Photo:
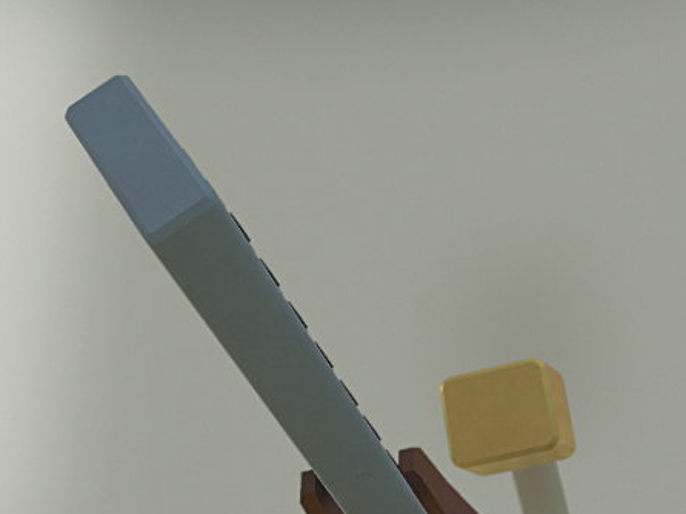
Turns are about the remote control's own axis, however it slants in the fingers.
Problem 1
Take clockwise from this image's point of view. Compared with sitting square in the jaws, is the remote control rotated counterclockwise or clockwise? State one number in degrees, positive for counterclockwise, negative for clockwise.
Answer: 29
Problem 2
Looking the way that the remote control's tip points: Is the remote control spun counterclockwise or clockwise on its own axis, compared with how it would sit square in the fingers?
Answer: clockwise
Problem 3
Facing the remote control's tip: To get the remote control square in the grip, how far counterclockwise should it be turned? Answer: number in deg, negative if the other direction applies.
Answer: -29
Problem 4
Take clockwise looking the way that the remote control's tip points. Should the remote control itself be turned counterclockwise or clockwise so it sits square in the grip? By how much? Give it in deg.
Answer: 29 degrees counterclockwise
